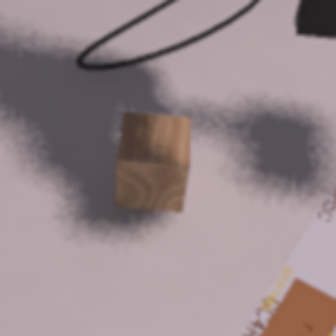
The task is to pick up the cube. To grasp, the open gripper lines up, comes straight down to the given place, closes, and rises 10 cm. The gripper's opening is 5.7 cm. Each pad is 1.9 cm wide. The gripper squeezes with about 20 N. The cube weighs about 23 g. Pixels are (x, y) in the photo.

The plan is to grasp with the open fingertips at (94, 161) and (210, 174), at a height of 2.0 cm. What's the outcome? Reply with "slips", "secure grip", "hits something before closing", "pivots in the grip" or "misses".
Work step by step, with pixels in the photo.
Way in: clear.
The fingers overlap it by 1.4 cm from their tips.
Width at the pads: 3.3 cm
Once gripped, the pads press on it head-on.
Weight: about 23 g
Center of mass: (152, 162), 0.9 cm horizontally from the middle of where it's gripped
The pads can hold that.
Answer: secure grip
